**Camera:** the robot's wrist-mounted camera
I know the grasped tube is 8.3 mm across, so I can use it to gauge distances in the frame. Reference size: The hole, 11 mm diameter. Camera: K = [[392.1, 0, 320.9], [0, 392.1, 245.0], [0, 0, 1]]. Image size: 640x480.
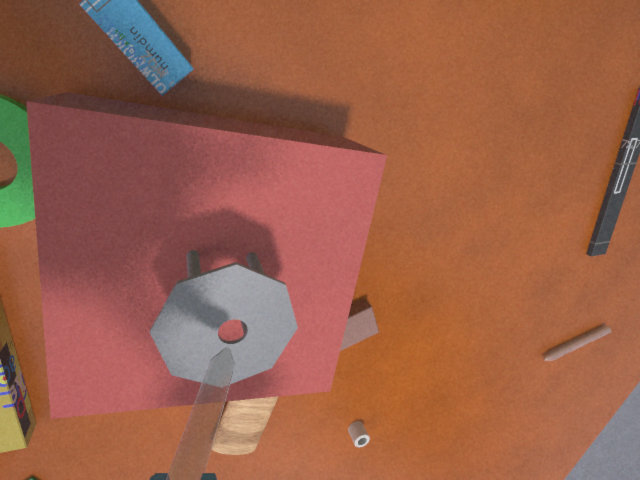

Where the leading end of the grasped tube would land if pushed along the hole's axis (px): (223, 330)
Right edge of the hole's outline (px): (247, 328)
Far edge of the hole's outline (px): (235, 343)
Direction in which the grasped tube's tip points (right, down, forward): [0.00, -0.42, 0.91]
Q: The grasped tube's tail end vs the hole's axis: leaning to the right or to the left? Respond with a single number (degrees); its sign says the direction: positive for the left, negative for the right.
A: +19
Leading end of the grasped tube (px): (227, 349)
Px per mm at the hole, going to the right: 2.8
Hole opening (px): (233, 331)
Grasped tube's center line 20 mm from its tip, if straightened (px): (234, 391)
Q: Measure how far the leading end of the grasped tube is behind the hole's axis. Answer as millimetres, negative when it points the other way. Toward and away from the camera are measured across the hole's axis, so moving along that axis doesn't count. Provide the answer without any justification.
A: -2
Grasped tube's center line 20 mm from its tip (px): (212, 394)
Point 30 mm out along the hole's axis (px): (245, 388)
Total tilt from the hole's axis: 19°
